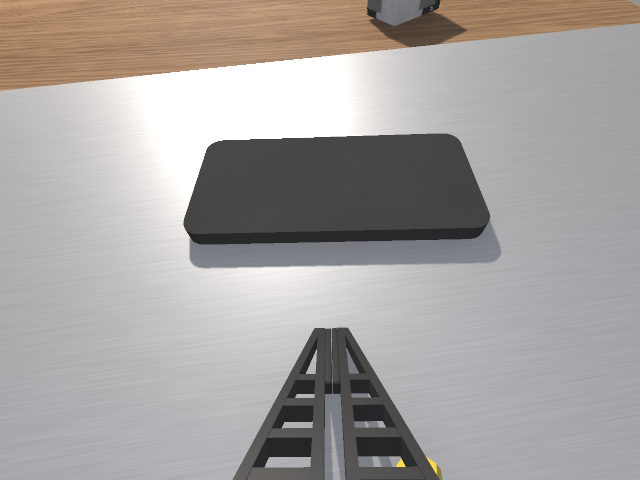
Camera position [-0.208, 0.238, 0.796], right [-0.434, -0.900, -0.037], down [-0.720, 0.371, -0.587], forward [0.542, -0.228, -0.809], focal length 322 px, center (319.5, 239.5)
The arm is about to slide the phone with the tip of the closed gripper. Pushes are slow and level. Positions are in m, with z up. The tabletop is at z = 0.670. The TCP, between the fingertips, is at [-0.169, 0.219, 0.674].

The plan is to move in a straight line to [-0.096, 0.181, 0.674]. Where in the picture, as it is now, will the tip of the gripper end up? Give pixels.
[332, 183]

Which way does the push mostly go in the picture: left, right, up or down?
up

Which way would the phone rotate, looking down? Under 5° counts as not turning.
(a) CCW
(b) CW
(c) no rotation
c

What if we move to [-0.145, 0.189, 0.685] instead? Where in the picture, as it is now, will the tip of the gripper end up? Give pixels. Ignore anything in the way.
[369, 243]
